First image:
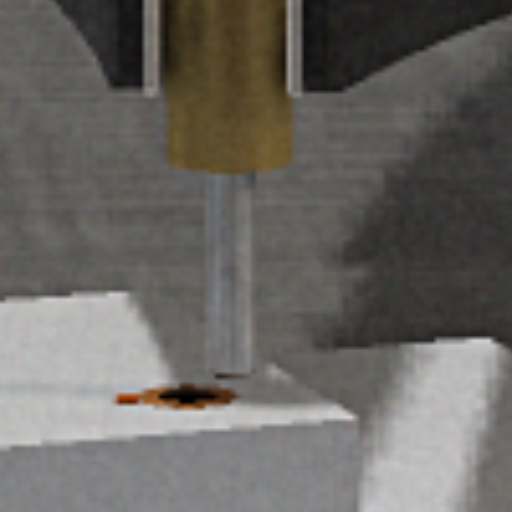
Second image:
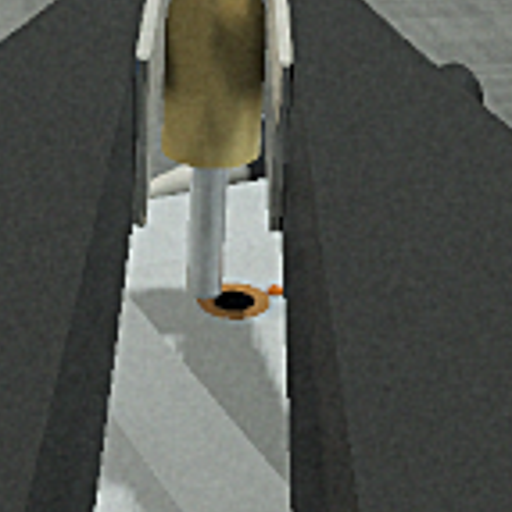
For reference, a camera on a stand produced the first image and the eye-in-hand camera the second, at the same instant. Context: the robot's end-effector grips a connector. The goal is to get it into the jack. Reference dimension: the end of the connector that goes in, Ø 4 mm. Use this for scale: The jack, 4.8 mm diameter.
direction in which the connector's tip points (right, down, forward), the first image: [0.00, 0.98, 0.21]
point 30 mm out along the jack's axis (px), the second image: (245, 54)
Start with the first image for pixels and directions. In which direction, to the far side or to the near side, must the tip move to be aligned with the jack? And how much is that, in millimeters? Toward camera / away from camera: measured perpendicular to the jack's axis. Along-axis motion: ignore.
near side, 0.9 mm
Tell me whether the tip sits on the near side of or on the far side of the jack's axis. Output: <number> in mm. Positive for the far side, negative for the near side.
0.9
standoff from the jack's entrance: 1.6 mm
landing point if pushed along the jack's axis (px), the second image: (203, 305)
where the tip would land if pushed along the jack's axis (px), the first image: (230, 394)
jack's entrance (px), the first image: (187, 397)
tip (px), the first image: (230, 376)
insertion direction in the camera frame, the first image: [0.00, 0.98, 0.21]
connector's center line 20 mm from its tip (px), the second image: (211, 131)
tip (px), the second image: (203, 293)
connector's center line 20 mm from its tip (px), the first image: (229, 136)
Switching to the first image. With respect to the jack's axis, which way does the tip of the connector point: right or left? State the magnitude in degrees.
right, 0.4°
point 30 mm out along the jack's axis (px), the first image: (188, 36)
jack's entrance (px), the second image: (234, 300)
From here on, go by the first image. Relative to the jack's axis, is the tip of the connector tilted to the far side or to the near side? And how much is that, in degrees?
near side, 0.1°
